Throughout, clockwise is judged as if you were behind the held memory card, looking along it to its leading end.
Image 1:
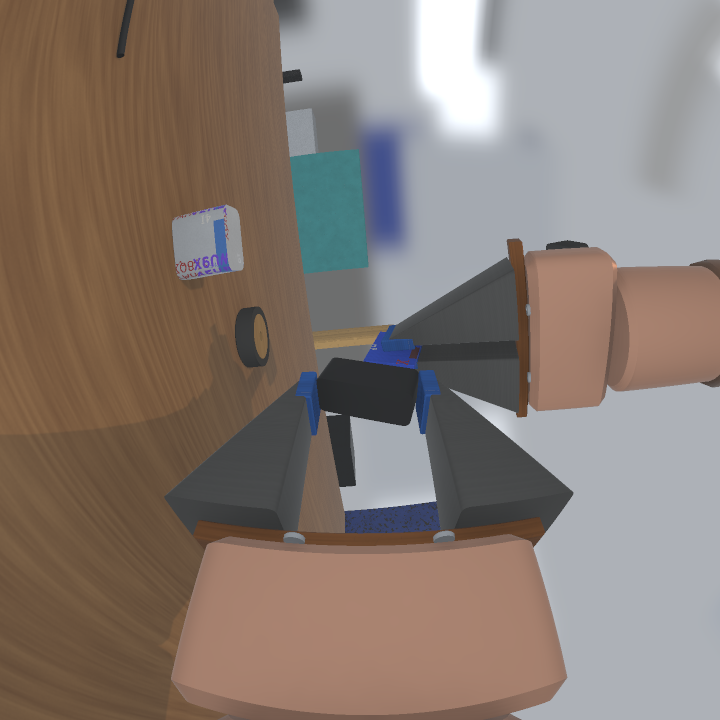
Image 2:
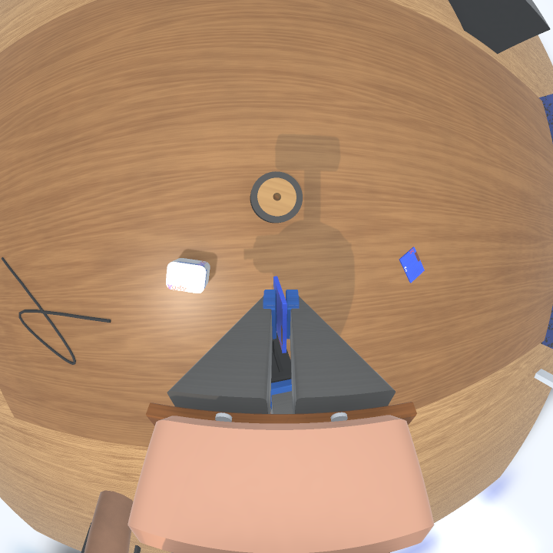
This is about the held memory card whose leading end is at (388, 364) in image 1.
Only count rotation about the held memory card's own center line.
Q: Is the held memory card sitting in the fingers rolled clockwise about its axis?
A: no
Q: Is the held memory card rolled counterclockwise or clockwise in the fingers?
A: counterclockwise
